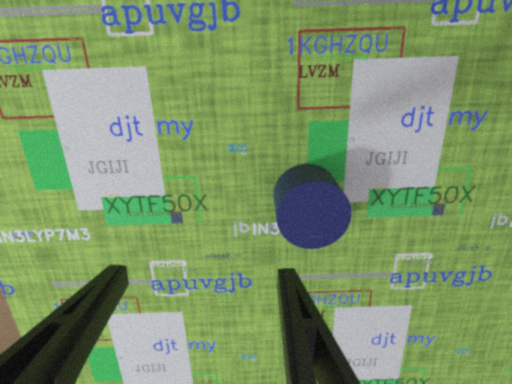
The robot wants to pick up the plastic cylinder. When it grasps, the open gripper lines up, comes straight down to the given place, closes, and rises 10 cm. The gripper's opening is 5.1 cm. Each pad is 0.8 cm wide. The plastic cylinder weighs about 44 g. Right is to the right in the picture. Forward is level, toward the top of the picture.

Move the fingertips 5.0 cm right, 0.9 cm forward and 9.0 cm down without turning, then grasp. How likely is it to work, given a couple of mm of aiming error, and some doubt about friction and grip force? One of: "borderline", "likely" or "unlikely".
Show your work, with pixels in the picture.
Open fingertips: (266, 167) and (352, 169)
Their height above the table: 1.7 cm
Way in: clear.
The fingers overlap it by 1.6 cm from their tips.
They only catch its edge, so the first finger pushes it aside.
Answer: unlikely

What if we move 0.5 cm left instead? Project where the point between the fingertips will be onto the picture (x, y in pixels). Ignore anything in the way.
(188, 277)

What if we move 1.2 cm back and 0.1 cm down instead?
(205, 301)

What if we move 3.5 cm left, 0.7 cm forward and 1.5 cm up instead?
(74, 288)

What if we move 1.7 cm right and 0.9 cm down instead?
(252, 260)

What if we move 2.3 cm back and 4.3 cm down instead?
(218, 260)

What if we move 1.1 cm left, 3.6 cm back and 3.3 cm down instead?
(194, 296)

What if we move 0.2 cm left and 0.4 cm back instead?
(198, 284)

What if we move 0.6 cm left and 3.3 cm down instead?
(199, 230)
